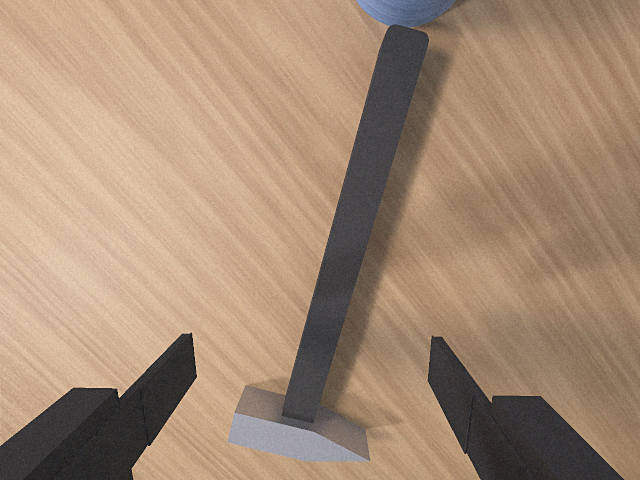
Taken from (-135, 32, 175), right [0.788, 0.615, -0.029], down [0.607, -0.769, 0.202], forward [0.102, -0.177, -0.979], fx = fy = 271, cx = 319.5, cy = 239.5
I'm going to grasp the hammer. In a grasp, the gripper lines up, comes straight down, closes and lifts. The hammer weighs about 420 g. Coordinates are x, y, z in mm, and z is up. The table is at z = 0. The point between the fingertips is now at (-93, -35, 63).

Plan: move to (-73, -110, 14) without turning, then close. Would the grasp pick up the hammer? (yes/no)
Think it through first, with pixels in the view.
Open fingertips: (194, 403) and (350, 406)
Their height above the table: 14 mm
Way in: clear.
The fingers overlap it by 11 mm from their tips.
Width at the pads: 60 mm
Once gripped, the pads press on it about 15° from head-on.
Weight: about 420 g
Center of mass: (296, 403), 12 mm horizontally from the middle of where it's gripped
The pads can hold that.
Answer: yes

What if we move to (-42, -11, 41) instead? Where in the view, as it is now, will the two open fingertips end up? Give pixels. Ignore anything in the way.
(314, 352) and (516, 355)

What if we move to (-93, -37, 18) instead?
(227, 313) and (400, 314)
